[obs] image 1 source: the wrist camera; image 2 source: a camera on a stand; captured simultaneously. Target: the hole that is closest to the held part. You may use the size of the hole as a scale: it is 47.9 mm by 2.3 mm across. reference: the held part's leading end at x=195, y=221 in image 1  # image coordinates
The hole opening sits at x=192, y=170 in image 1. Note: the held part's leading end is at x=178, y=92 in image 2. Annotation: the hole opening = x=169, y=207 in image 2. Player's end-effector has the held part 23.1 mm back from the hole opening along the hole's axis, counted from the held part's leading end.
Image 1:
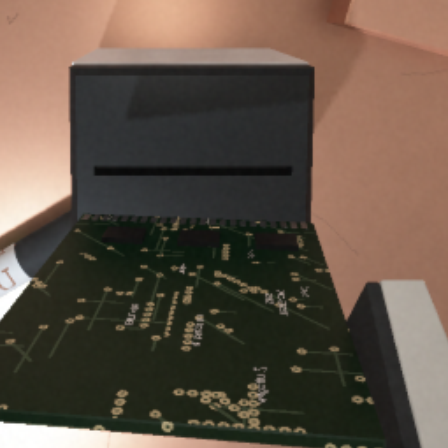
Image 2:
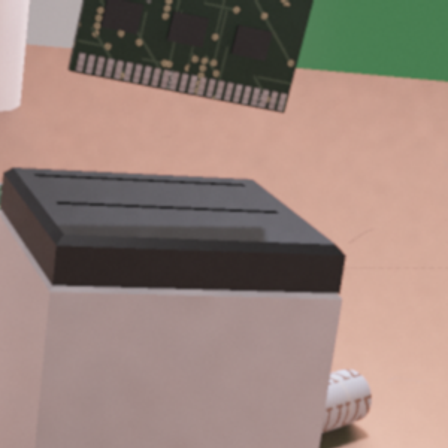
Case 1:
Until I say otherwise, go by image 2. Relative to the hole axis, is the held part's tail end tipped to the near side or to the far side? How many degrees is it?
far side, 2 degrees
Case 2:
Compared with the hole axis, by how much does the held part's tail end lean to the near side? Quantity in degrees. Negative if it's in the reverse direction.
-2
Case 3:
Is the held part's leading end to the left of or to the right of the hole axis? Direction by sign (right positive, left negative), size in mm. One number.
-1.1
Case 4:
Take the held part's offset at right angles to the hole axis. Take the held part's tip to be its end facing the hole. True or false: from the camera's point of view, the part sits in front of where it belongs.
False
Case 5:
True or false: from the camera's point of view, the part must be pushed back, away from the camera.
False
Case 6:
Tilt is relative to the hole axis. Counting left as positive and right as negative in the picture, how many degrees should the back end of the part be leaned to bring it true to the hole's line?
7°
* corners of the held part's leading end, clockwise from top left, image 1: x=85, y=213, x=310, y=222, x=310, y=230, x=85, y=220
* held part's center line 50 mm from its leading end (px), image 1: x=167, y=350
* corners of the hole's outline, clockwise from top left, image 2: x=55, y=201, x=276, y=210, x=279, y=213, x=57, y=204
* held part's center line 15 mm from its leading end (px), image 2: x=195, y=19
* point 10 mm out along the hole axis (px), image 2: x=175, y=160
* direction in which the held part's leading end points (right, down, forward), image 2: [-0.23, 0.93, 0.29]
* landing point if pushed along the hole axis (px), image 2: x=165, y=201
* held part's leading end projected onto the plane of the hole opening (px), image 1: x=191, y=189
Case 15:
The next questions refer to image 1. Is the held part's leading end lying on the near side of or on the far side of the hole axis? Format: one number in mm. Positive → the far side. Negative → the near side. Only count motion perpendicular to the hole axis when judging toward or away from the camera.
4.6
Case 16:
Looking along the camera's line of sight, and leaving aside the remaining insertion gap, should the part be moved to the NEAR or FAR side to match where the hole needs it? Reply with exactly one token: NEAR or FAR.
NEAR
